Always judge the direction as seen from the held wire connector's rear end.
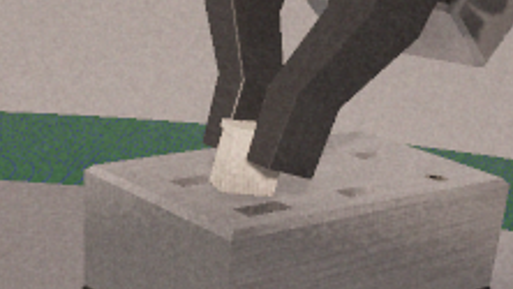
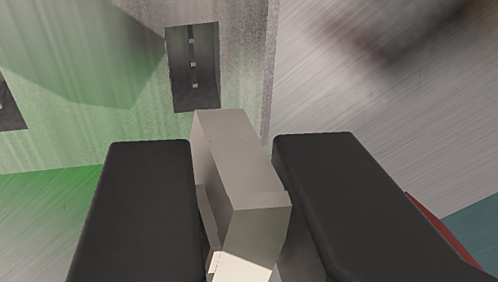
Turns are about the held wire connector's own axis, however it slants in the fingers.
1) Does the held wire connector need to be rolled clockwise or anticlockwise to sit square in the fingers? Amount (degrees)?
8.8° anticlockwise

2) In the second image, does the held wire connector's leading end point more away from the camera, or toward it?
away

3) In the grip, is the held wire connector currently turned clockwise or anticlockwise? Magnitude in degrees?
8.8° clockwise
